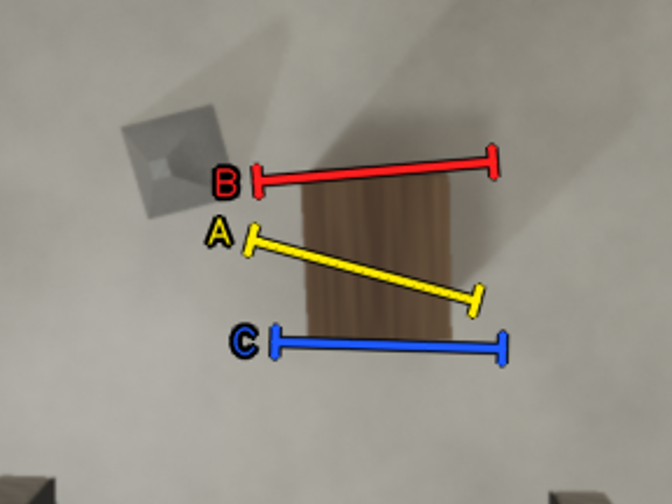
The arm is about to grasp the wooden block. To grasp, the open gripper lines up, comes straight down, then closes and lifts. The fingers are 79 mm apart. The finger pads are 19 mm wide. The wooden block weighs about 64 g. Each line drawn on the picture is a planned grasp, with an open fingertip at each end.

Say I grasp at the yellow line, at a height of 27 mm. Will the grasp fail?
No
